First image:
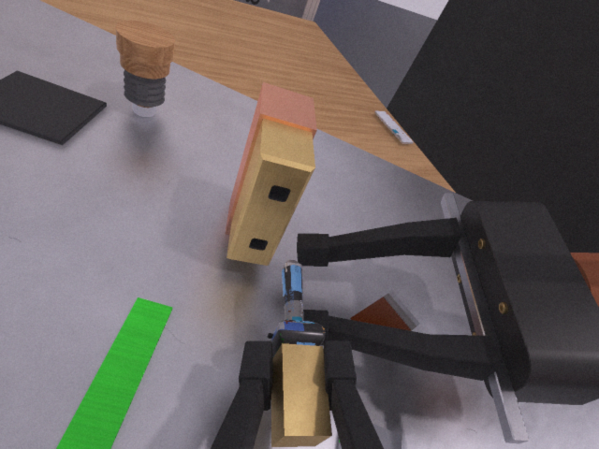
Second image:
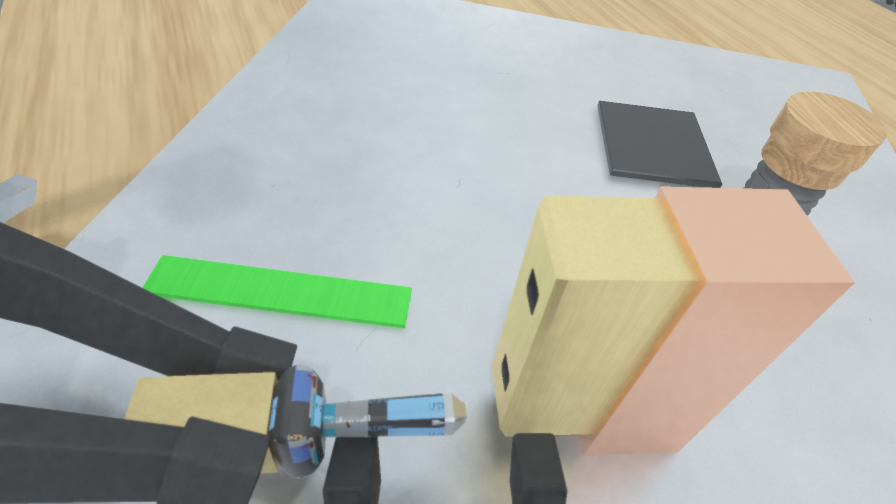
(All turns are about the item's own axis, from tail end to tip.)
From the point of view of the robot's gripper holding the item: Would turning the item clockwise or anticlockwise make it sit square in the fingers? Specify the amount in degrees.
Anticlockwise, 17 degrees

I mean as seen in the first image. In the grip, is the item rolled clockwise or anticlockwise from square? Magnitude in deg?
Clockwise, 17 degrees
